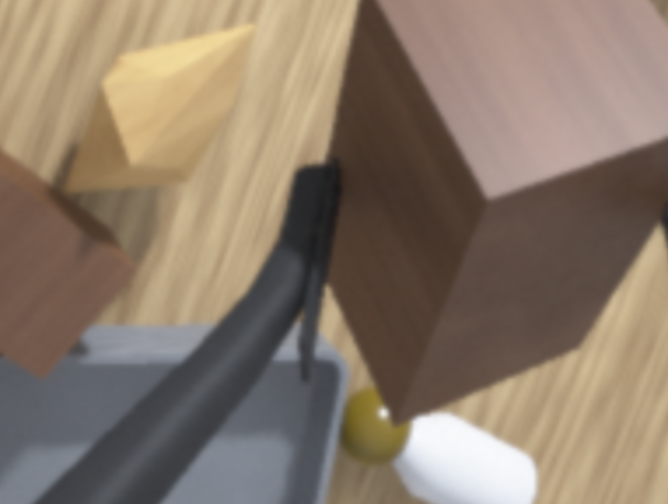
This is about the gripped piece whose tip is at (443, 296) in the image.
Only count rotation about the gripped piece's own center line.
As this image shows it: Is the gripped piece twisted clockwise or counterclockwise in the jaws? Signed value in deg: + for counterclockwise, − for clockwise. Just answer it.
26
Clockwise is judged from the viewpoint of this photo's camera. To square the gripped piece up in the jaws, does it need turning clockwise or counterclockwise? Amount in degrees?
26 degrees clockwise
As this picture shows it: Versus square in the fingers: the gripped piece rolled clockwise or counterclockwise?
counterclockwise
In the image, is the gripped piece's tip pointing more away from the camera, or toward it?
away
